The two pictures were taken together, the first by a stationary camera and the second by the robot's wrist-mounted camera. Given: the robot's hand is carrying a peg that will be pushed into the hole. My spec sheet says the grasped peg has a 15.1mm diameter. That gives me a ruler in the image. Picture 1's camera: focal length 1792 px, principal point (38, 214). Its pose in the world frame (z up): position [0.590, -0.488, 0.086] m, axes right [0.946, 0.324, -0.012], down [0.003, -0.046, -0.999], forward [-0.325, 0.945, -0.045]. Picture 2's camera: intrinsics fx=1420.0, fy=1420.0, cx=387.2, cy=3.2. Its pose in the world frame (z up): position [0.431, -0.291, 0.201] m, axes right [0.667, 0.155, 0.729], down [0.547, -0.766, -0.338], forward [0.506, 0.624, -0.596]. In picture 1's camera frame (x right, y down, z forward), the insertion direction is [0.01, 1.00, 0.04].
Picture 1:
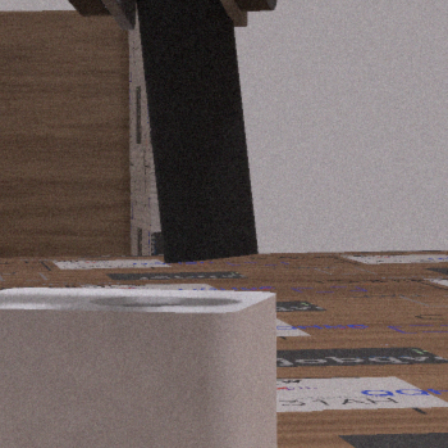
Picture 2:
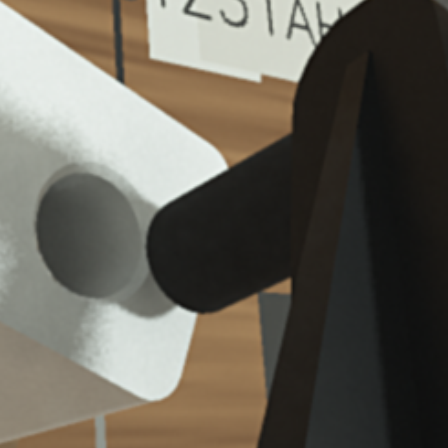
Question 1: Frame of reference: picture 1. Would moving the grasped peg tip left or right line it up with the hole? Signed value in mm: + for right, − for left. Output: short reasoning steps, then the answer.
Tip at (211, 258), hole at (145, 301)
Gap along the axis ≈ 7.1 mm
Pushed straight in, it lands at (211, 302)
Its miss has a component of 65.7 px right
Scale that way ≈ 6.21 px/mm
Offset = 65.7 / 6.21 = 10.6 mm
=> -10.6
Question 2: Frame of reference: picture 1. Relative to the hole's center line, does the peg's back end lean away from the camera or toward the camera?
away
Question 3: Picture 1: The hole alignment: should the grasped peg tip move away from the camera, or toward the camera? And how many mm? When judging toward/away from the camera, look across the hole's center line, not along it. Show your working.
Picture 1: tip at (211, 258), hole at (145, 301)
Picture 2: tip at (196, 255), hole at (95, 232)
Let g be the gap along the axis, d the offset away from picture 1's camera, and s the offset to the right in picture 1
s ≈ 10.6 mm
In picture 1 it looks 6.8 mm out along the axis: 1.0 g + 0.09 d = 6.8
In picture 2 it looks 7.4 mm across the axis (down is positive): -0.85 d + 0.52 s = 7.4
Solving: g = 7.0 mm, d = -2.2 mm
=> away, 2.2 mm
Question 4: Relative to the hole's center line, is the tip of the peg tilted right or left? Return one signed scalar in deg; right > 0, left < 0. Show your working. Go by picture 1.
Tip at (211, 258)
30 mm back along its center line: (191, 72)
If it were straight, that would be at (209, 70)
The difference has a component of 18.5 px left
At about 6.27 px/mm, that's 18.5 / 6.27 = 3.0 mm
Its back end leans asin(3.0 / 30) = 6° that way, so its tip points right
=> 6
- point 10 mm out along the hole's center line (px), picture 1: (145, 239)
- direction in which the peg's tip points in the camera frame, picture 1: [0.11, 0.99, -0.01]
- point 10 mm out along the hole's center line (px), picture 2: (145, 212)
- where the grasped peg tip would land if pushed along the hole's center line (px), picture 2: (161, 267)
